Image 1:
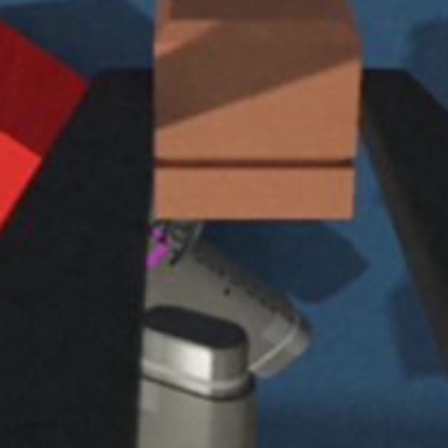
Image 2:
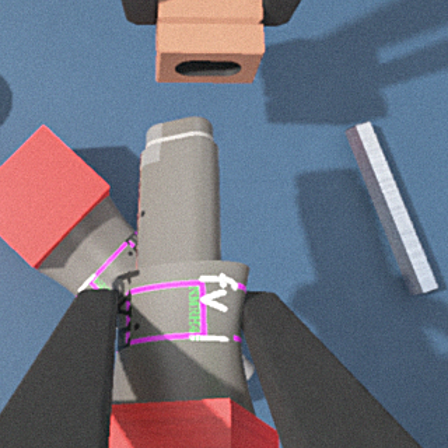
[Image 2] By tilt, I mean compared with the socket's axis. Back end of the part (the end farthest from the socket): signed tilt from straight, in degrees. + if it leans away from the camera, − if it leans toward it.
-12°
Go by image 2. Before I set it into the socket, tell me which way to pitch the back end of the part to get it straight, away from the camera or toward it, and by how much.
Away from the camera by 12°
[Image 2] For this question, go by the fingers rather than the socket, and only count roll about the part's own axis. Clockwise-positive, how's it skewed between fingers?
-26°
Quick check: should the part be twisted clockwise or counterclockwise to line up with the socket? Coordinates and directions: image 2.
clockwise
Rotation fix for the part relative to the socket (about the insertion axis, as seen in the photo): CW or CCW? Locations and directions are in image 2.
CW
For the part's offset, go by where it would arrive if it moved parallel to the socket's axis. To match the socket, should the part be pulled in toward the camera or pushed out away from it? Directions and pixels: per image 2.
Pushed out
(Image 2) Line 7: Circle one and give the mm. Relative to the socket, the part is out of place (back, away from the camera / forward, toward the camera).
Forward, toward the camera, 6 mm
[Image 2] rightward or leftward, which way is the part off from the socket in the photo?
leftward
